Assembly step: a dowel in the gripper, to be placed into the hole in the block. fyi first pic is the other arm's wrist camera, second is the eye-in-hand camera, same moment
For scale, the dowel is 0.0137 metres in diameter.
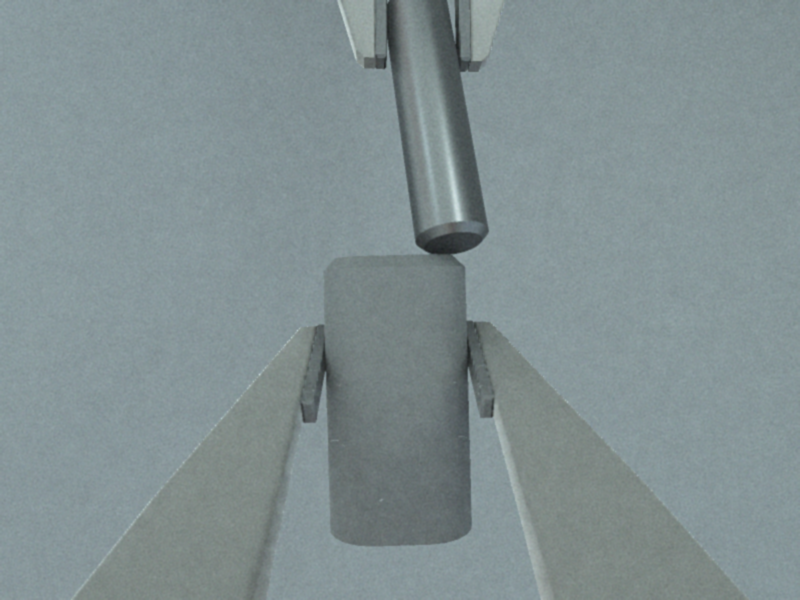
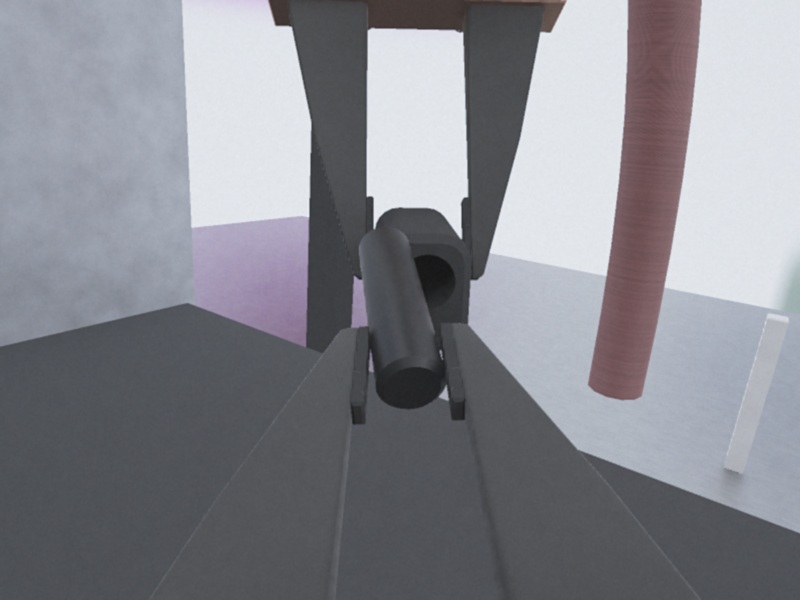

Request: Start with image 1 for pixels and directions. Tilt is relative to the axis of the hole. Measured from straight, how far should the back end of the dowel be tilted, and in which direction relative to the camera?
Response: 17°, toward the camera
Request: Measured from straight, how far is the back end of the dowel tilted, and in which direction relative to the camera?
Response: 17°, away from the camera
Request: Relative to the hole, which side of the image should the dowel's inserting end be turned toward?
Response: Left
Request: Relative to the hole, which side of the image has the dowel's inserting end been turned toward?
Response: Right
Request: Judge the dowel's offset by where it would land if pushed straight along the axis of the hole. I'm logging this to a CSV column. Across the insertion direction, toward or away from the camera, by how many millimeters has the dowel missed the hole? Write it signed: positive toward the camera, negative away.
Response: 10
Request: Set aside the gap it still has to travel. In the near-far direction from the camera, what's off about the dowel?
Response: It's too near the camera.
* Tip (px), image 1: (453, 244)
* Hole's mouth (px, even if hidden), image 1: (387, 259)
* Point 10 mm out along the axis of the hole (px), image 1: (386, 209)
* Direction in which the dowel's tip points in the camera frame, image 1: [0.12, 0.95, -0.28]
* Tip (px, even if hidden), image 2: (383, 247)
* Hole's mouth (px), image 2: (427, 282)
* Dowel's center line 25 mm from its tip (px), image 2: (394, 299)
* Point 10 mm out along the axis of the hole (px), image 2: (430, 292)
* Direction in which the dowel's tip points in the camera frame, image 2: [-0.12, -0.57, 0.81]
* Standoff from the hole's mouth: 2 mm
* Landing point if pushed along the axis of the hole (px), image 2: (383, 245)
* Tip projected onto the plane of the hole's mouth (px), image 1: (453, 253)
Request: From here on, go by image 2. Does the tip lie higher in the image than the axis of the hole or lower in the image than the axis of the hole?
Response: Higher
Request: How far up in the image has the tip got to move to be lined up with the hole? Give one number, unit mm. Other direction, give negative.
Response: -10
